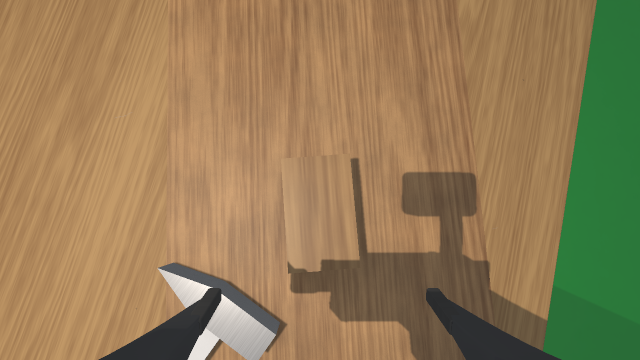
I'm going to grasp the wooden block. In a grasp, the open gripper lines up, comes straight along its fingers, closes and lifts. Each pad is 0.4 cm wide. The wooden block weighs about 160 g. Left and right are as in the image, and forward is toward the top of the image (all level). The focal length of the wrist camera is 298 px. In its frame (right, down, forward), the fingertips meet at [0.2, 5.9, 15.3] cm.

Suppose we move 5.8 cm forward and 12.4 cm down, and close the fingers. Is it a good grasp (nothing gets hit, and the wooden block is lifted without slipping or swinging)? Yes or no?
Yes

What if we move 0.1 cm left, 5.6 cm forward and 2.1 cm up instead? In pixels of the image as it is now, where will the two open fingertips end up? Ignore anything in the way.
[211, 180] and [435, 182]

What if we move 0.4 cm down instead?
[224, 292] and [423, 292]
